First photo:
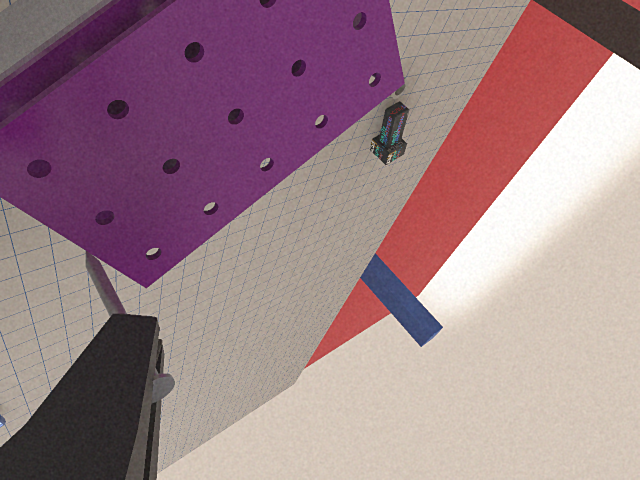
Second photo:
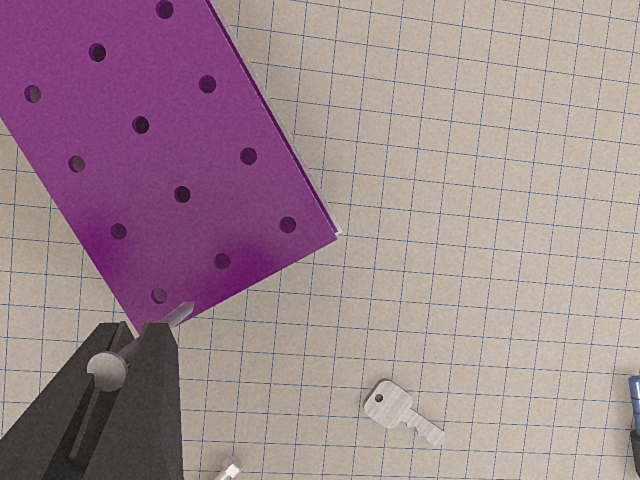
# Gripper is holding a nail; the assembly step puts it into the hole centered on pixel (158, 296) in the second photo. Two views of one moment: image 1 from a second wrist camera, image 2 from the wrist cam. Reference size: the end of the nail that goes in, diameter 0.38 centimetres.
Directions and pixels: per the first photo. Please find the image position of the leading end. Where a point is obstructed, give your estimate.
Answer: [86, 251]

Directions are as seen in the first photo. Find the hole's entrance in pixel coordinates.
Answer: [39, 168]

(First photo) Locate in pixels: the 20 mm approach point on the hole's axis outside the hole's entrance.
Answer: [59, 214]

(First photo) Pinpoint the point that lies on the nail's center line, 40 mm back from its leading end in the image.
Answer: [140, 358]

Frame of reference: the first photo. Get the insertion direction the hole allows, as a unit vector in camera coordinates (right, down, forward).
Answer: [-0.56, -0.62, 0.54]

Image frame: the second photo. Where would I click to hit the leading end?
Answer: [193, 302]

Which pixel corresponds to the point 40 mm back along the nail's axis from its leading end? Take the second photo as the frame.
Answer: [129, 353]

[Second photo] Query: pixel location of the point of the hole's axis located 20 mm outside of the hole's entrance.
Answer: [133, 315]

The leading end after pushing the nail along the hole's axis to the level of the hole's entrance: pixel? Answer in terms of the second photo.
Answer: [209, 287]

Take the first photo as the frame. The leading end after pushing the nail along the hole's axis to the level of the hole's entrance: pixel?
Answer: [69, 215]

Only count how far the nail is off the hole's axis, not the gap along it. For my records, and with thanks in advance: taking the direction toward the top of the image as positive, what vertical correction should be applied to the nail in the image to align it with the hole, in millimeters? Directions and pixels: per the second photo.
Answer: -3.4 mm

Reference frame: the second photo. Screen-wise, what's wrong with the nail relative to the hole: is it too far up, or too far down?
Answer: It's too far up on the screen.

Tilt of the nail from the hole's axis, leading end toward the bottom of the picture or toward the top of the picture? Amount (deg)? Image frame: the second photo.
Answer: Down, 1 deg

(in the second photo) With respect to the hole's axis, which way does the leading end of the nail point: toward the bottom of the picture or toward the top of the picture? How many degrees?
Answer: Down, 1 deg

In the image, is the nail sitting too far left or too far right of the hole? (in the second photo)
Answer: Right

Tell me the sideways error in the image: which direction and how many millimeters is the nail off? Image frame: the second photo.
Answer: Right, 17.7 mm

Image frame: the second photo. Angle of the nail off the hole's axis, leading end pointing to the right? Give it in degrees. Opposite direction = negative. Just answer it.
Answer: +3

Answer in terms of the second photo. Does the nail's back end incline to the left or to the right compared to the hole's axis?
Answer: Left
